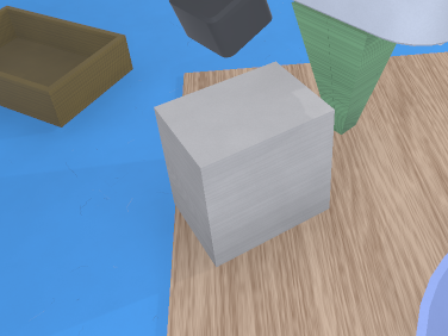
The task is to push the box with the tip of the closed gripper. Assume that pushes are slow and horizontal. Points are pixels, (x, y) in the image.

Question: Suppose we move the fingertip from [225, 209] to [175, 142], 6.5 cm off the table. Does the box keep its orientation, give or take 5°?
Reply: No.
